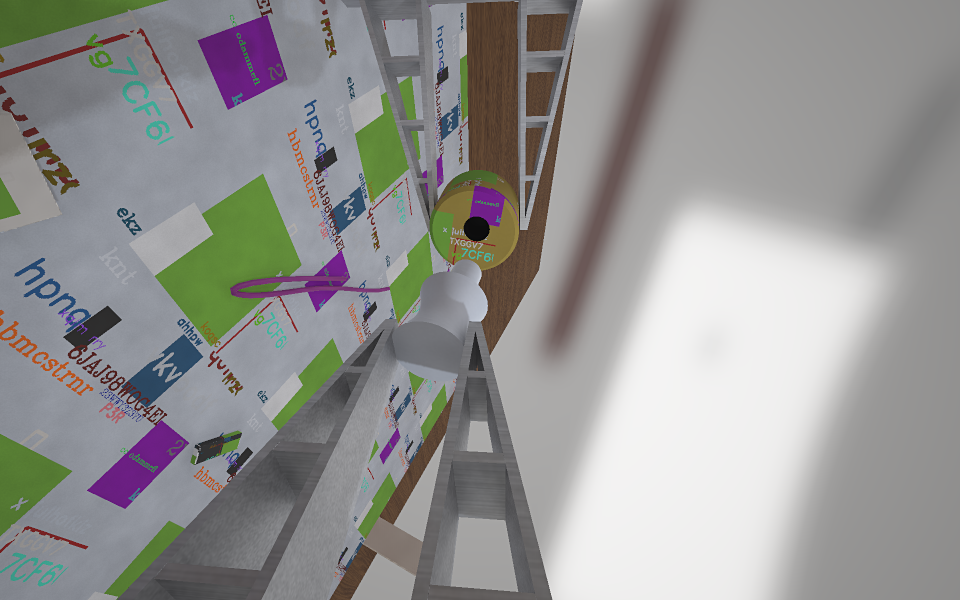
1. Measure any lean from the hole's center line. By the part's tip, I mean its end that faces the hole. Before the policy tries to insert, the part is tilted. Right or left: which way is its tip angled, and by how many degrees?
Right, 7 degrees

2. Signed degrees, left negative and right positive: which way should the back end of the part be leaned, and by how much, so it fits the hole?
+7°

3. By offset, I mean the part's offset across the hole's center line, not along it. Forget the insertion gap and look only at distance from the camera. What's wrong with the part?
Too far from the camera.

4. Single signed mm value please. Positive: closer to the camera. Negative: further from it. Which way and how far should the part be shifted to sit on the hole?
1.8

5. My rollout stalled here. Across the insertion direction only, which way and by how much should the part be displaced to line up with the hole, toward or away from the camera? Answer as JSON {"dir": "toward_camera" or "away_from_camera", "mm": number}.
{"dir": "toward_camera", "mm": 1.8}

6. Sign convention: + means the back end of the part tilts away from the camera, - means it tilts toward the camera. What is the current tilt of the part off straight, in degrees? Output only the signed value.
+9

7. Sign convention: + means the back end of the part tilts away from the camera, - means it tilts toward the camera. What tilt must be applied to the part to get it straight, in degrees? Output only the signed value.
-9

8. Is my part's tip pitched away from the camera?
No.
